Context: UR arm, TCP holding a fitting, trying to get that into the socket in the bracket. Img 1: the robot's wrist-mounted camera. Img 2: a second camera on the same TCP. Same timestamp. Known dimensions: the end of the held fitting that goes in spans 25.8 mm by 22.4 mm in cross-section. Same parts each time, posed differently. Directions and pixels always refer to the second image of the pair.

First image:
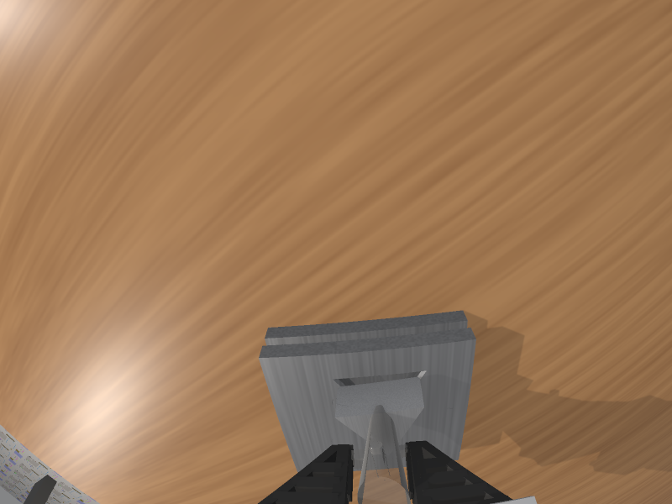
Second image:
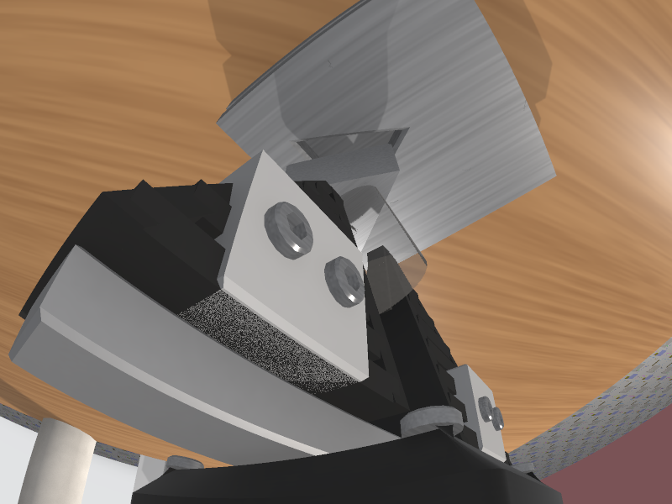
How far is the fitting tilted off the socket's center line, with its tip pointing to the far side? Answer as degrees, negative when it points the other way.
-2
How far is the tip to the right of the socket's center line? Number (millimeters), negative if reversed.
-2

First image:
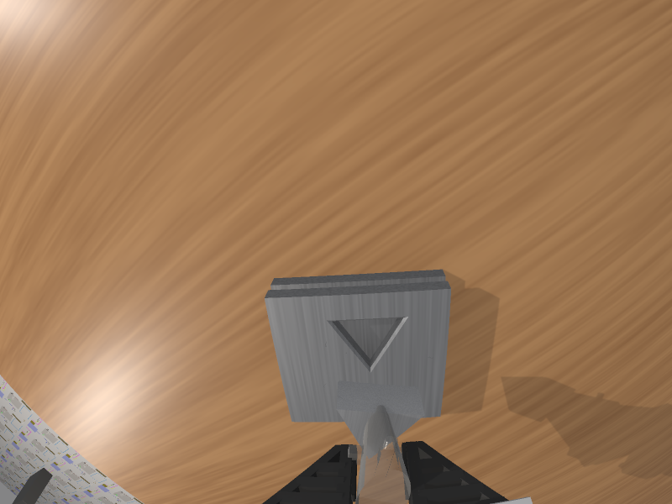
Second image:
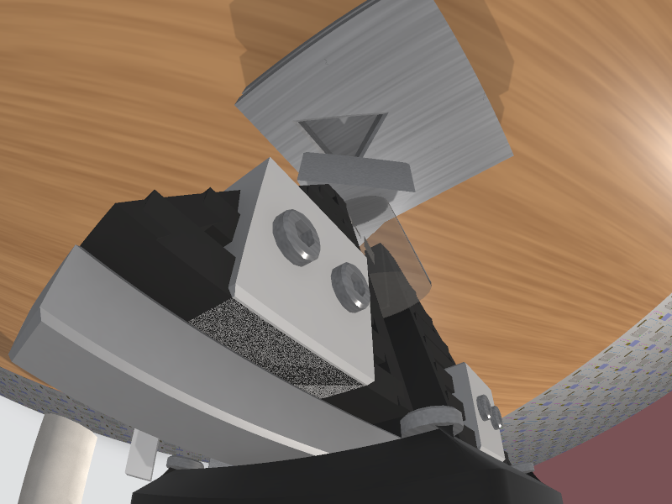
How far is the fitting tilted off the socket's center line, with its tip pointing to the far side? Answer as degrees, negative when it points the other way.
1
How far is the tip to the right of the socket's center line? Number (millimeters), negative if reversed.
3

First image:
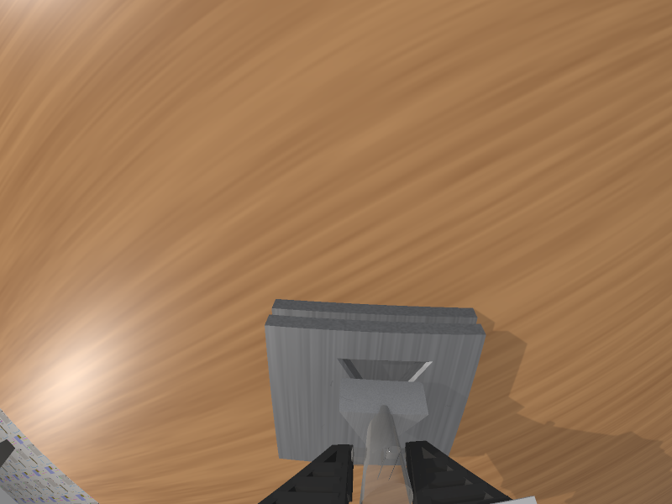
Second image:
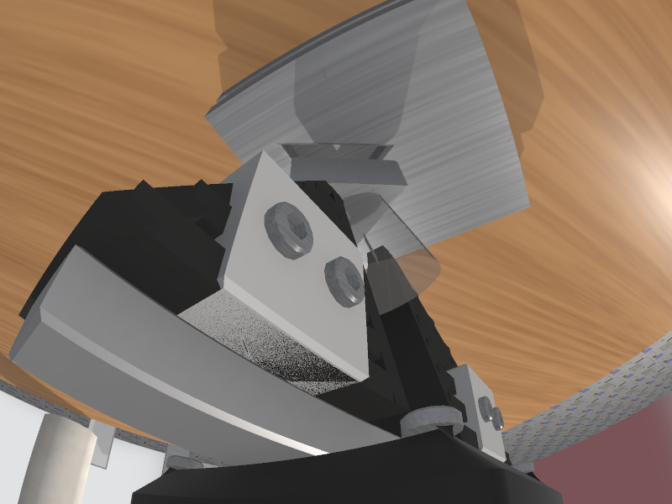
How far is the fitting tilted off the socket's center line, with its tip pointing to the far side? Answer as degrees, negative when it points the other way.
5
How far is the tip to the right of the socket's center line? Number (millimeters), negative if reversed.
2
